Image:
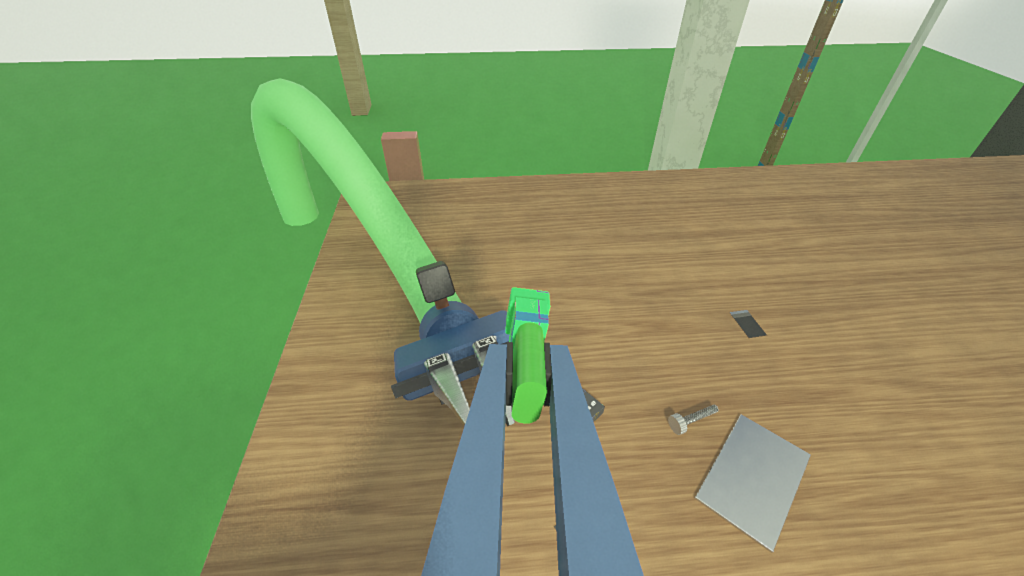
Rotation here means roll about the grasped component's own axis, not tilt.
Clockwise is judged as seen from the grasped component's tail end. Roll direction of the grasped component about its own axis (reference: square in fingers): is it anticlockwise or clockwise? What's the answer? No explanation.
clockwise
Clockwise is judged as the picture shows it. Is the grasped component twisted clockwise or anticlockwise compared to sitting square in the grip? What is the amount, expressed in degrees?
8 degrees clockwise
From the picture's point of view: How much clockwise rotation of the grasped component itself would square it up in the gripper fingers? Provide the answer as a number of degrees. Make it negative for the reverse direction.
-8
